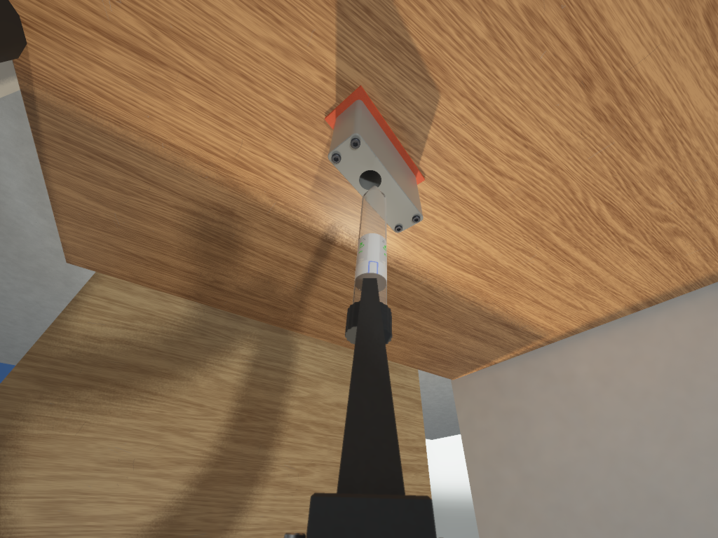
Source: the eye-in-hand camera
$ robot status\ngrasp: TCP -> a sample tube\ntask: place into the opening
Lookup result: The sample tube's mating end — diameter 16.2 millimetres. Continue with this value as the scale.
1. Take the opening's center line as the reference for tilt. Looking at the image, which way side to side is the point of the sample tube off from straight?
Right
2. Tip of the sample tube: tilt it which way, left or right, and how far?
2° to the left
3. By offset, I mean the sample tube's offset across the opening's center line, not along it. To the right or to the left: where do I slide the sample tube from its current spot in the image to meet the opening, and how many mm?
To the left, 3.2 mm
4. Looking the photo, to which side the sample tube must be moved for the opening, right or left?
Left
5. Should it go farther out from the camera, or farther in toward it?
Farther out from the camera, 2.9 mm.
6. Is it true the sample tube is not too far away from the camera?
Yes
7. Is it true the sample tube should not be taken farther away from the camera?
No
